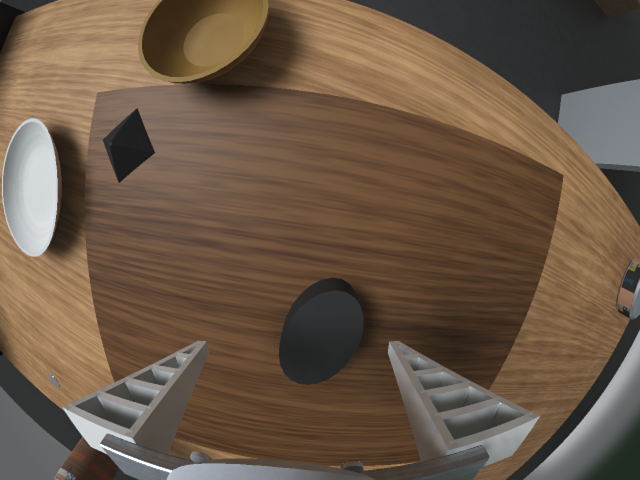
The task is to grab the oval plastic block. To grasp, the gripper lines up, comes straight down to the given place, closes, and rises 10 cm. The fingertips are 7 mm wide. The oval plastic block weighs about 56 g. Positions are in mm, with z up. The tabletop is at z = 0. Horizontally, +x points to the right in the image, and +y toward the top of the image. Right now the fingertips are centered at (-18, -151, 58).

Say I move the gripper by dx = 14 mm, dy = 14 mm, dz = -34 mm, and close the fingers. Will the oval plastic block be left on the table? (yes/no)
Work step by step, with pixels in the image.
Open fingertips: (245, 295) and (398, 292)
Their height above the table: 24 mm
Way in: clear.
Between the pads: nothing. They close 3 mm short of it.
Answer: yes
